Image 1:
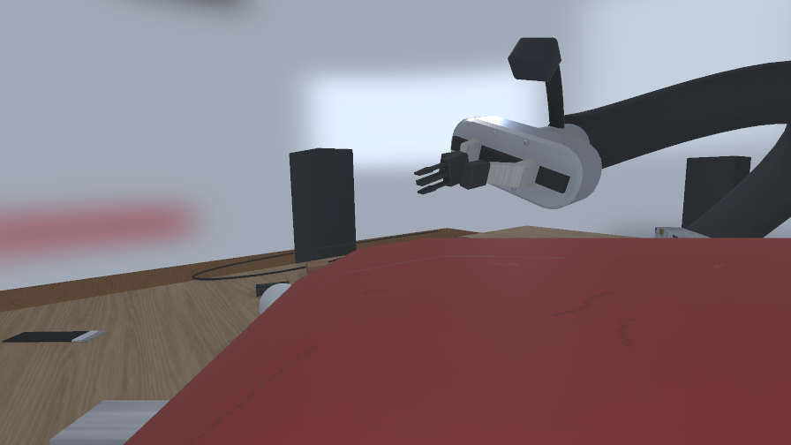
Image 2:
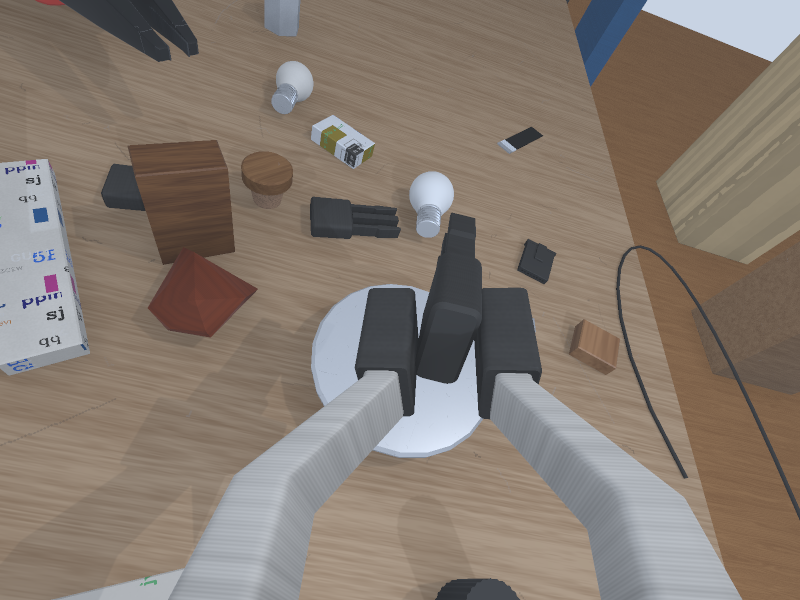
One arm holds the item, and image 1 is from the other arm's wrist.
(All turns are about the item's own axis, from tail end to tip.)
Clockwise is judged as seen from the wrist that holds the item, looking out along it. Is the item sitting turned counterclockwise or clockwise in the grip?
Clockwise
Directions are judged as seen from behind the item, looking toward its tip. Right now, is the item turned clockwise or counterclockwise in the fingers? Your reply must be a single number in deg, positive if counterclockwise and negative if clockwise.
-14
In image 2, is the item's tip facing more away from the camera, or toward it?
Away
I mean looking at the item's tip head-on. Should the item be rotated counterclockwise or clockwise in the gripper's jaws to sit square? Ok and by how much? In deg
Clockwise, 14°
